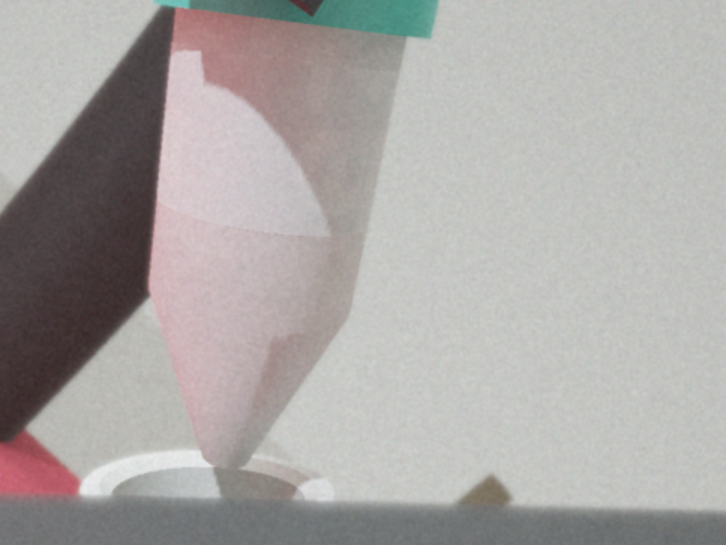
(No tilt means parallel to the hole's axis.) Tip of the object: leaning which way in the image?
Left

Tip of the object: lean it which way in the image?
Right

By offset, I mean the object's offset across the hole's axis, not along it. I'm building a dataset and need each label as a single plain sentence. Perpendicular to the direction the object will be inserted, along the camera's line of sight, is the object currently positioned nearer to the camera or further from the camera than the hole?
It is positioned further from the camera.

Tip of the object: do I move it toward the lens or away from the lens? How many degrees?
Toward the lens, 10°

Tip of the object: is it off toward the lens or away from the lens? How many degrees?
Away from the lens, 10°

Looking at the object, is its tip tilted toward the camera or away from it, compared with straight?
away

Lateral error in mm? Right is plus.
2.2 mm

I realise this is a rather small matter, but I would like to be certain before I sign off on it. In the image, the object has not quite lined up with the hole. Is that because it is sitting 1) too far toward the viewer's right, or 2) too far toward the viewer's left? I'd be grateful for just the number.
1

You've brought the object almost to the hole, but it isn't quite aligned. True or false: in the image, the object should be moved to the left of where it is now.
True
